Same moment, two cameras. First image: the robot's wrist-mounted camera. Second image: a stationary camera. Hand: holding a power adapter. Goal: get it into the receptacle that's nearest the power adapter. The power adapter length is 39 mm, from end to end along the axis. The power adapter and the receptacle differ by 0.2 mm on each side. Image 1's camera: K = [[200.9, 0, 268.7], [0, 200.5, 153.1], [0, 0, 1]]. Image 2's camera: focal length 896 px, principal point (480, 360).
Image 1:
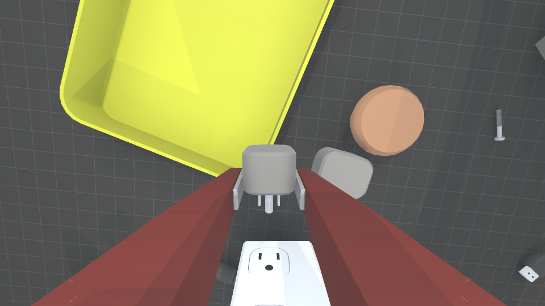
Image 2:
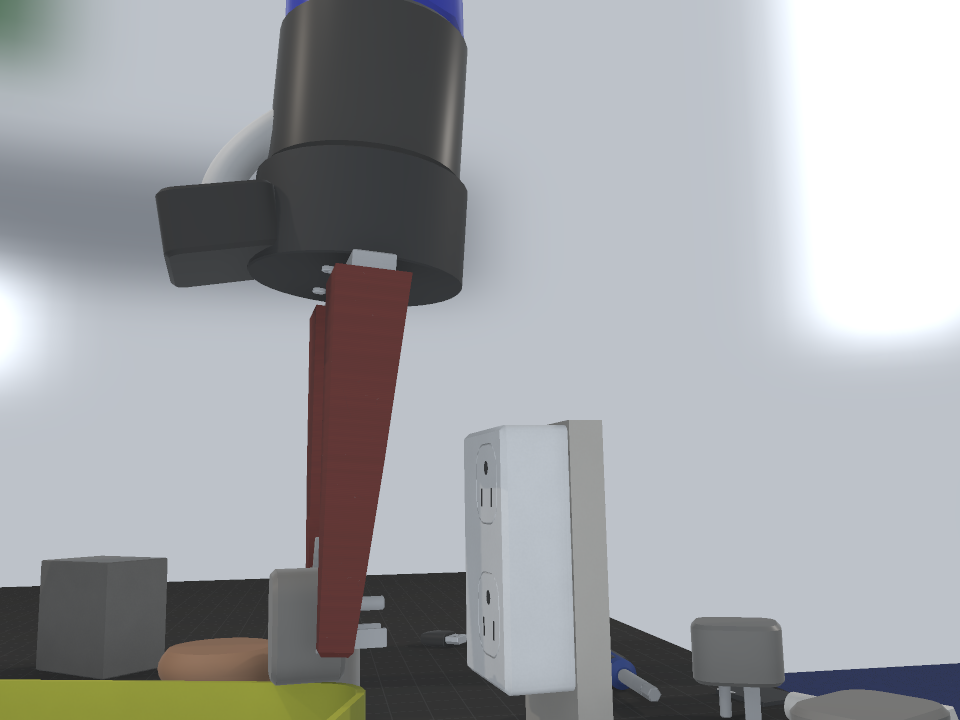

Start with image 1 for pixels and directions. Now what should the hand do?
It's lined up and straight, so push it straight in.
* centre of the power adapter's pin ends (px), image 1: (269, 207)
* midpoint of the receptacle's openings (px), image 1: (269, 261)
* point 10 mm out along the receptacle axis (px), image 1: (269, 248)
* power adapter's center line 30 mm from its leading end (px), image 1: (269, 162)
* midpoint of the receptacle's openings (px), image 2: (488, 613)
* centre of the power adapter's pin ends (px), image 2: (383, 619)
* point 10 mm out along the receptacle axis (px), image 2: (462, 615)
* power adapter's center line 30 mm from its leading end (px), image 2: (297, 624)
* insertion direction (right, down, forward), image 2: [0.96, 0.02, 0.27]
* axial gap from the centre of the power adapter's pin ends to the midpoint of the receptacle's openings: 38.7 mm
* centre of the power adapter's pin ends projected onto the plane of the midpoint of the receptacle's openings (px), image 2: (488, 613)
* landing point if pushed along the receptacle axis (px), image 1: (269, 261)
